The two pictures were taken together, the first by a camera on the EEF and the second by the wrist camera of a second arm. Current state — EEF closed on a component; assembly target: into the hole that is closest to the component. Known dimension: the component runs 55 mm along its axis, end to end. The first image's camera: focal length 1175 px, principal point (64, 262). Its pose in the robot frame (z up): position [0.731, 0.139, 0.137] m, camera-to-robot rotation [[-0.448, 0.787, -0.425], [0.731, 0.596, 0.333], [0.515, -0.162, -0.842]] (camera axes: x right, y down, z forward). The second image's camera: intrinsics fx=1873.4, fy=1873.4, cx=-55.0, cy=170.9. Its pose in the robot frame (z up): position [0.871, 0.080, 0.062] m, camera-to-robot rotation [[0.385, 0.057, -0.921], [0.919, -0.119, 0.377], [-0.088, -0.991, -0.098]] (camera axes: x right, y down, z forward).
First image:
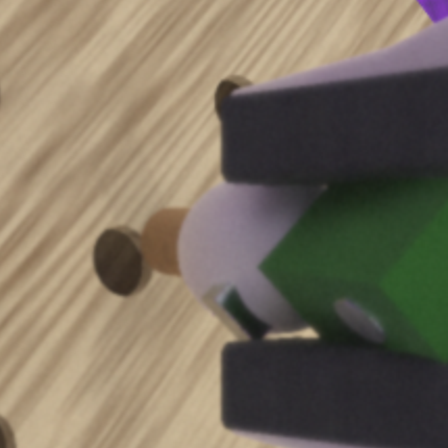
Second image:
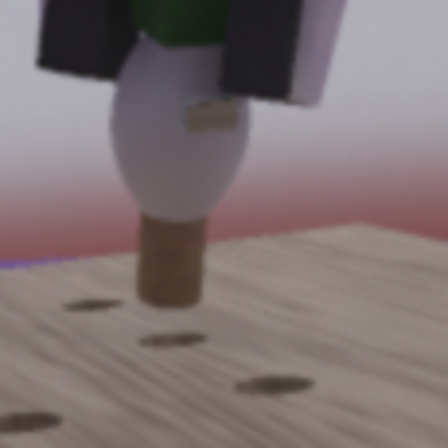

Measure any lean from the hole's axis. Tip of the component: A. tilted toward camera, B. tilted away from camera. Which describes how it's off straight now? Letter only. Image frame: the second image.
B
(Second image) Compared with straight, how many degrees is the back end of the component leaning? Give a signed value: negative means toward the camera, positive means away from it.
-16°
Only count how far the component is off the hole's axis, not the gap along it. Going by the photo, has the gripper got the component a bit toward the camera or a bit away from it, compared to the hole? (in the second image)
A bit away from the camera, 4.4 mm.
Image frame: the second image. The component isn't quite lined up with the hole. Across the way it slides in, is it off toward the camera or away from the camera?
away
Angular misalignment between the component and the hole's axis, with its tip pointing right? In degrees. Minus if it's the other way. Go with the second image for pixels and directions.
-7
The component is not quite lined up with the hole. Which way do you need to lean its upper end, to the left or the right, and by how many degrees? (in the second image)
To the left, 7°
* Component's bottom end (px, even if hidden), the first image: (170, 241)
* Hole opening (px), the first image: (123, 260)
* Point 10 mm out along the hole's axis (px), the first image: (169, 247)
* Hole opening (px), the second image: (171, 340)
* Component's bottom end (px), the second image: (168, 296)
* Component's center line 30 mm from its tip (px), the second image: (182, 76)
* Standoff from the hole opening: 4.9 mm
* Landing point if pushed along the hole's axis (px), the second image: (171, 333)
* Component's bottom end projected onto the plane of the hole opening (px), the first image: (148, 247)
